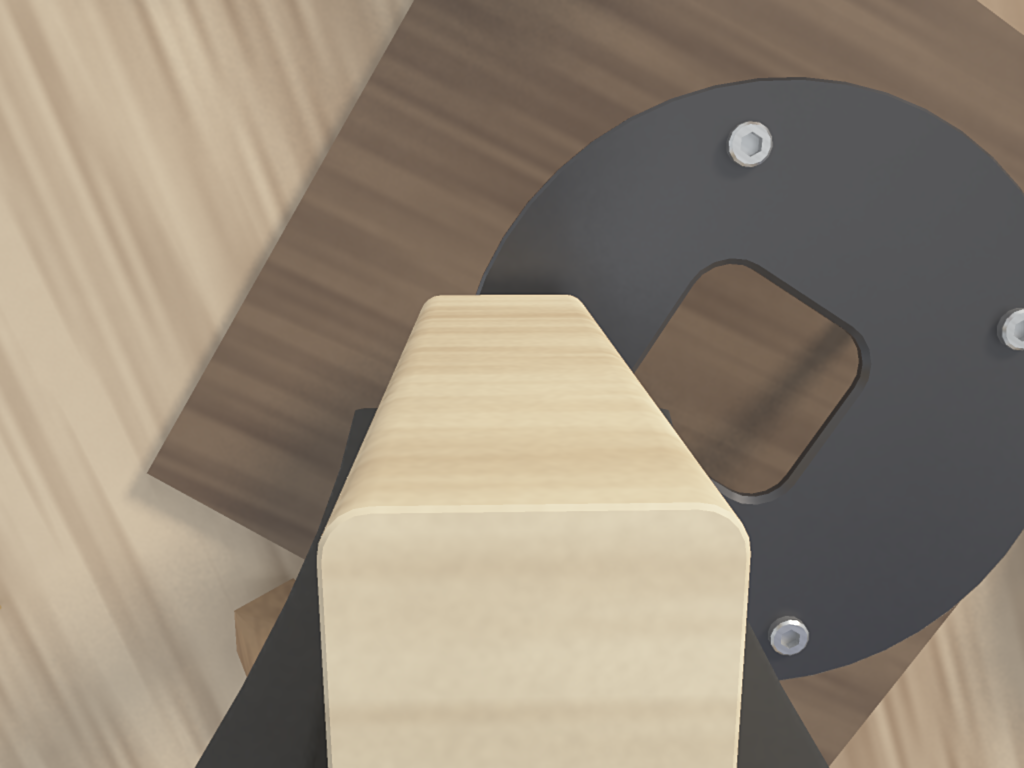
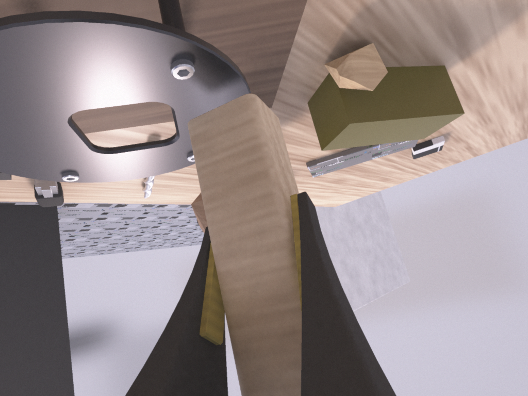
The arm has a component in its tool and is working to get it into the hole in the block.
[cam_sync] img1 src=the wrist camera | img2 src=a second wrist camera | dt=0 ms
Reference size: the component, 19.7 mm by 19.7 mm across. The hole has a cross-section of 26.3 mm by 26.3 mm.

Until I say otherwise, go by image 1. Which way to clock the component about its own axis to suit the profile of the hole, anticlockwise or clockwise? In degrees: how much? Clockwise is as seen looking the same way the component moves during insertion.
32.1° clockwise
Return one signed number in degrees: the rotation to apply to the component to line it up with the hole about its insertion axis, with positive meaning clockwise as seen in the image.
32.1
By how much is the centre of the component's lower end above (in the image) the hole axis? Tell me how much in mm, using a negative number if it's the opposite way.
+3.6
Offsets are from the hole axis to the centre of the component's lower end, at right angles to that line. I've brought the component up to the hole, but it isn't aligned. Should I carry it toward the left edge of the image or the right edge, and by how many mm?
The right edge, 32.1 mm
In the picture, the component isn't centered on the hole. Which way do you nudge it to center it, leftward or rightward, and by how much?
Rightward, 32.1 mm
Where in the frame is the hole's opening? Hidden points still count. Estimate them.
(744, 385)
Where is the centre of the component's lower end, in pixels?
(503, 375)
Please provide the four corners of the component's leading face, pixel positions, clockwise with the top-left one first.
(419, 295), (586, 294), (583, 452), (423, 454)
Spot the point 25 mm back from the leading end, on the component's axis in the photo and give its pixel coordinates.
(509, 435)
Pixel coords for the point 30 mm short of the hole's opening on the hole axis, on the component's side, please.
(828, 455)
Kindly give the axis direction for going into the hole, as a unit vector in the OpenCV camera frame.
[-0.03, -0.23, 0.97]
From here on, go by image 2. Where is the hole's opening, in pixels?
(130, 131)
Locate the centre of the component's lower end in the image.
(235, 121)
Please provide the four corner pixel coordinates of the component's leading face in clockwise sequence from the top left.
(183, 122), (252, 90), (281, 119), (222, 144)
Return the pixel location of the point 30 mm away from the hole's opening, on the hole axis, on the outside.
(145, 228)
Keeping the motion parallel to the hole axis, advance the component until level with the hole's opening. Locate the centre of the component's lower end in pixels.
(228, 91)
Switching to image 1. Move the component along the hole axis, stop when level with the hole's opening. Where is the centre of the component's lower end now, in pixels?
(502, 360)
